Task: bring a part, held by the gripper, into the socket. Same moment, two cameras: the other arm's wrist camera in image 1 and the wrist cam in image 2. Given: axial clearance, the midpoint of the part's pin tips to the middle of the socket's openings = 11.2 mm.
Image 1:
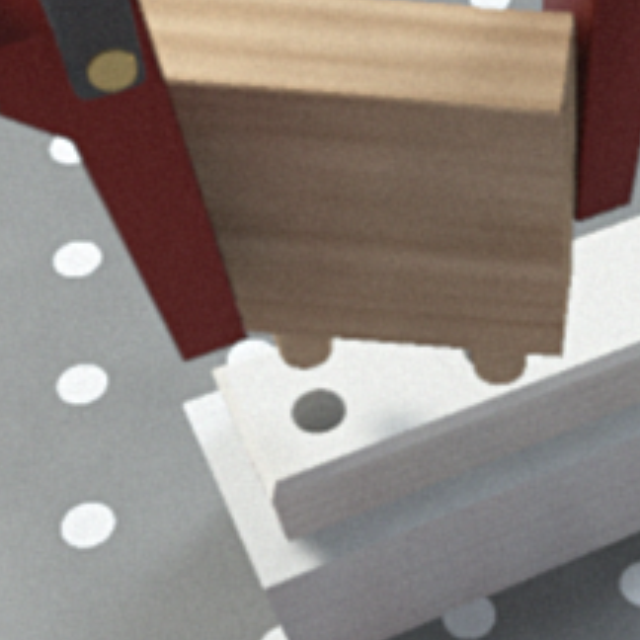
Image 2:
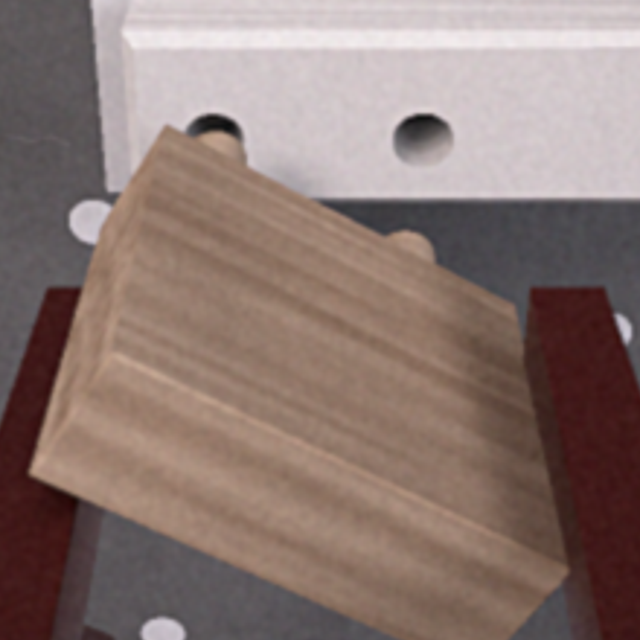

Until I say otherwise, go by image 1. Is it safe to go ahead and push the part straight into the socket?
No. Twist the part 31° counterclockwise, as seen from its rear end. Move the part 5 mm away from the camera. Then push it straight in.
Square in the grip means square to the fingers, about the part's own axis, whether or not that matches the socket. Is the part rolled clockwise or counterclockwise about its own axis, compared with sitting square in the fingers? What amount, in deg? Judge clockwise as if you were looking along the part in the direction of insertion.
31° clockwise
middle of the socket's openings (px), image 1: (405, 378)
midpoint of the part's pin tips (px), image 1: (403, 358)
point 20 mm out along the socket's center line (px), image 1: (391, 299)
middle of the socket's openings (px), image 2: (318, 140)
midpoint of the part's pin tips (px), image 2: (311, 207)
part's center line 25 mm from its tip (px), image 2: (310, 314)
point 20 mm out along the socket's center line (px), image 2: (317, 213)
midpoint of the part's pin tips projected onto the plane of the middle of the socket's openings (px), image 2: (312, 167)
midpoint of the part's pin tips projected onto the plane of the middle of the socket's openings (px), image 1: (410, 400)
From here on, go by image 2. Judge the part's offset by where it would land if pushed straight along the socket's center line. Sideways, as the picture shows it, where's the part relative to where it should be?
Too far left
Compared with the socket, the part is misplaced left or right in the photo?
Left
